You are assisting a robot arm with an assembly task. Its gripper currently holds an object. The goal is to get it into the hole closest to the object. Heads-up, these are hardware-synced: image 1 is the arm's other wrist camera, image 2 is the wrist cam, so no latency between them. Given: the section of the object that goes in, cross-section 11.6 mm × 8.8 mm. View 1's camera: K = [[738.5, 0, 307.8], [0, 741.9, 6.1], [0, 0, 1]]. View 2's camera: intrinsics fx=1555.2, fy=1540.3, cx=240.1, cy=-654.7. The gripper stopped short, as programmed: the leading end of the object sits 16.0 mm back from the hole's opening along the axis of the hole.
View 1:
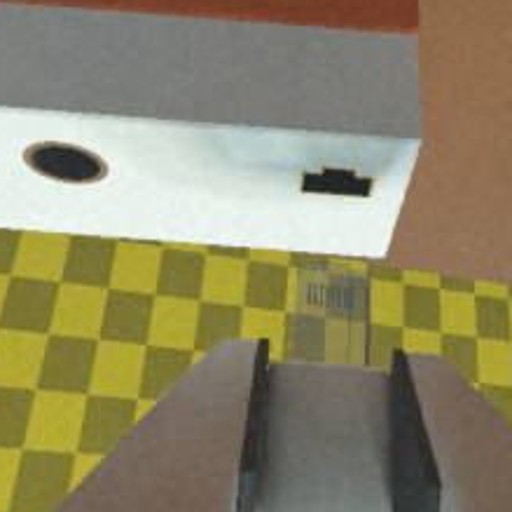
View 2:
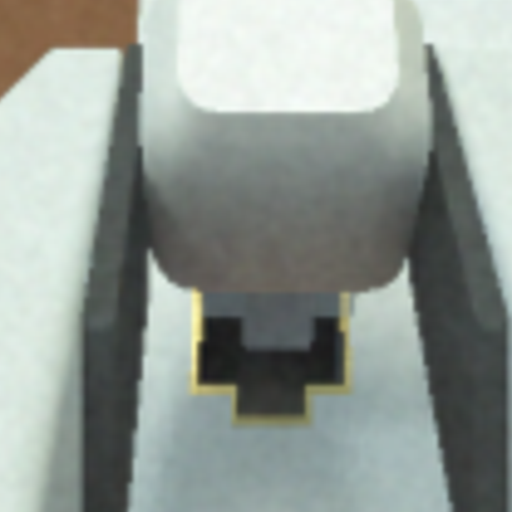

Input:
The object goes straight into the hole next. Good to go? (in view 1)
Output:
Yes. It's lined up and straight, so guide it straight in.
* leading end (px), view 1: (332, 274)
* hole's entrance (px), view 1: (336, 184)
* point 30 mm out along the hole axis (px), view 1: (329, 367)
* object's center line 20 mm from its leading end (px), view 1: (326, 412)
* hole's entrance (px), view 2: (270, 336)
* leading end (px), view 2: (275, 269)
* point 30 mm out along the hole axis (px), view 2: (276, 198)
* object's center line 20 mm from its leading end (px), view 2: (280, 163)
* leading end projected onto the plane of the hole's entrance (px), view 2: (272, 337)
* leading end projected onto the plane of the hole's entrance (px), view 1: (335, 184)
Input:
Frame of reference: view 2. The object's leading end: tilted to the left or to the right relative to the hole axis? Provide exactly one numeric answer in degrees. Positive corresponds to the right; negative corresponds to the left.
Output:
0
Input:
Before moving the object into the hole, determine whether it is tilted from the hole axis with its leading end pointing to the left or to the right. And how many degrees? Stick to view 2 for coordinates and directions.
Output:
0 degrees
